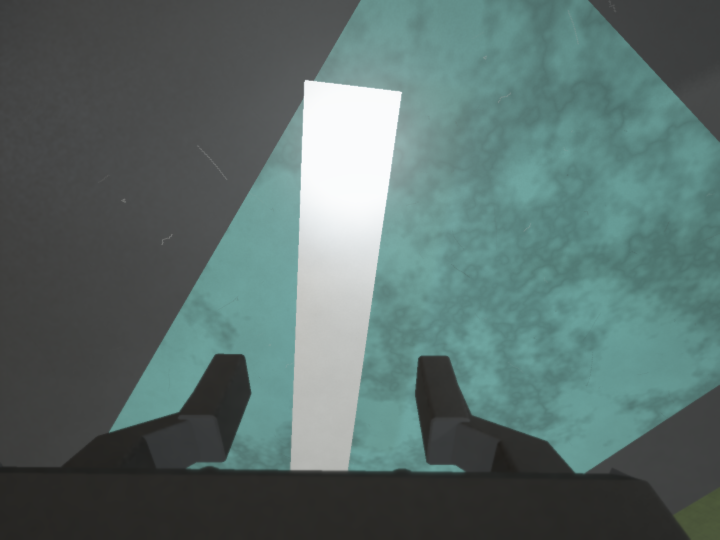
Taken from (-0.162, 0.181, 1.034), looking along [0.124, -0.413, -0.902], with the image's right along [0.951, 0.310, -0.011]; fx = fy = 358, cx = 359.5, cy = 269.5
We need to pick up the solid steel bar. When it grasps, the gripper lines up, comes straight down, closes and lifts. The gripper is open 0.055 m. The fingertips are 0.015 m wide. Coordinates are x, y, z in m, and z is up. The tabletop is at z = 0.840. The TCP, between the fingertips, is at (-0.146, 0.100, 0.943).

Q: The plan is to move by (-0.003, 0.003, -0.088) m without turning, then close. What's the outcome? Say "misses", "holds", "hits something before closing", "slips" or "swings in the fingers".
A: swings in the fingers

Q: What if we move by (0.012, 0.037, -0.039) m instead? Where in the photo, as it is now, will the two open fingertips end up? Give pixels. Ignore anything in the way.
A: (326, 243) and (467, 244)

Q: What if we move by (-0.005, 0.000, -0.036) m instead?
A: (262, 312) and (393, 313)

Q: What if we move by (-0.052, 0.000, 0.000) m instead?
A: (83, 333) and (259, 334)

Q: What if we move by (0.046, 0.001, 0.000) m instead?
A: (381, 405) and (542, 407)

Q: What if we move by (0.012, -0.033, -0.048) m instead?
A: (289, 362) and (401, 363)

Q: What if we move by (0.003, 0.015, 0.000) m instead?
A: (267, 342) and (442, 343)
